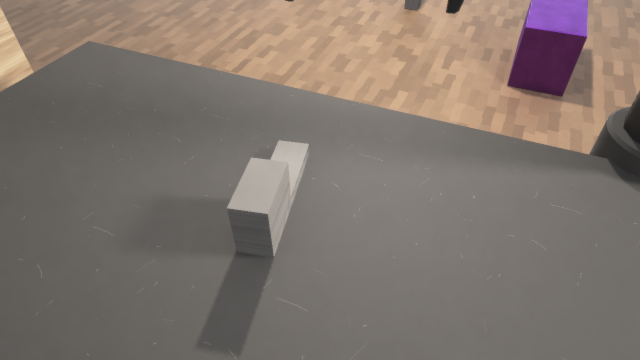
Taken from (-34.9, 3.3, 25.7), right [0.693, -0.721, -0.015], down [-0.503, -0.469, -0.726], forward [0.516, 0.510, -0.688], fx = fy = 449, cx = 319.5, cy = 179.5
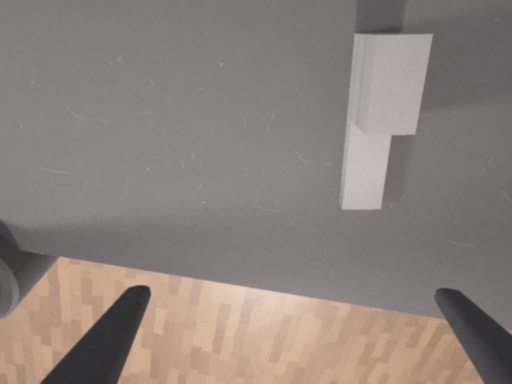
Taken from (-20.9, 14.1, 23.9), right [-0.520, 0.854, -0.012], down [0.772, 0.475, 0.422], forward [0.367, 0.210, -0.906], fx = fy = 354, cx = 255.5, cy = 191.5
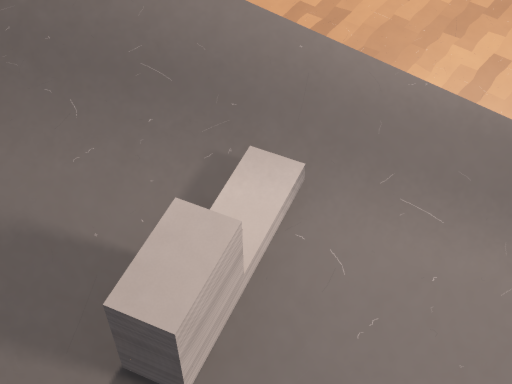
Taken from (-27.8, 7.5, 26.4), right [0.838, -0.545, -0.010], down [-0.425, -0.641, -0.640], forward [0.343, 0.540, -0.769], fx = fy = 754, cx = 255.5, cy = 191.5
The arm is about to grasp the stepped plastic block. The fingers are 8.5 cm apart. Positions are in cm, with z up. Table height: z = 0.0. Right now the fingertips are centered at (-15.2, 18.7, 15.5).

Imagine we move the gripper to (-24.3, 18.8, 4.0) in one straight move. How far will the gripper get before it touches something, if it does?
All the way

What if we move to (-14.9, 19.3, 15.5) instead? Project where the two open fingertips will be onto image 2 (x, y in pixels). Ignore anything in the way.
(164, 306) and (442, 308)

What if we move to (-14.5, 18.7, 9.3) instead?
(181, 211) and (364, 213)
